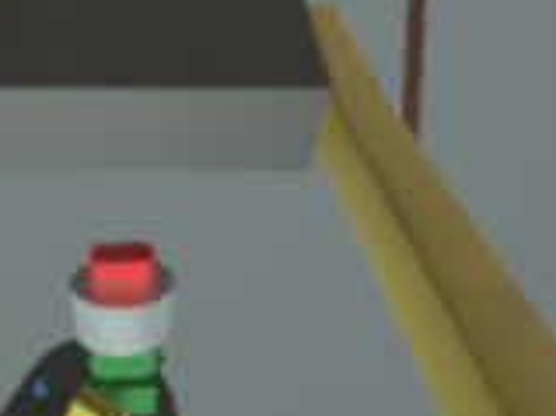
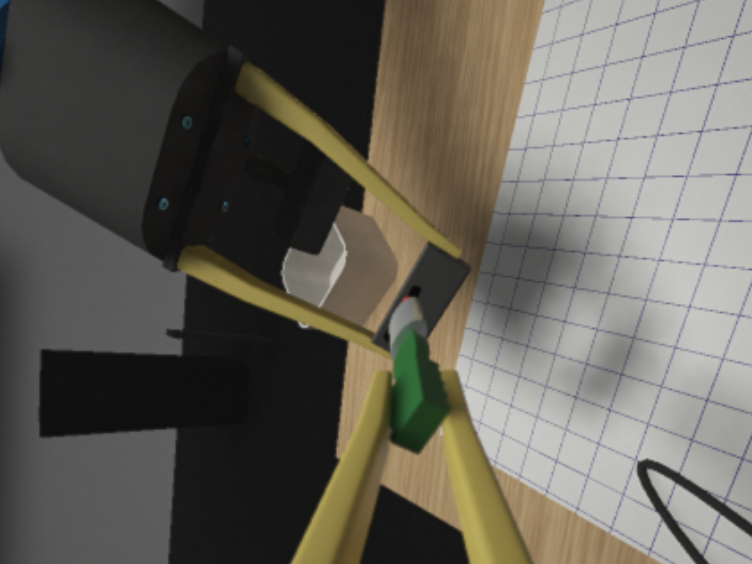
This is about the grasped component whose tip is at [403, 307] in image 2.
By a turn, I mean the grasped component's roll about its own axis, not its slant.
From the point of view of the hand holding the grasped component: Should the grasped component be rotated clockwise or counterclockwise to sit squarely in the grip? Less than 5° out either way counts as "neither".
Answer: Counterclockwise
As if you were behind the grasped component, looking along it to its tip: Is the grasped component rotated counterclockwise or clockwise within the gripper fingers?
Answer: Clockwise
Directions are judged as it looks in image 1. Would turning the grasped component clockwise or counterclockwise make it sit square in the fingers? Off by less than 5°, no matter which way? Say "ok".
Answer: Clockwise
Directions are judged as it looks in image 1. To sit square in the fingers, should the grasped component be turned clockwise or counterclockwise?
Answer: Clockwise
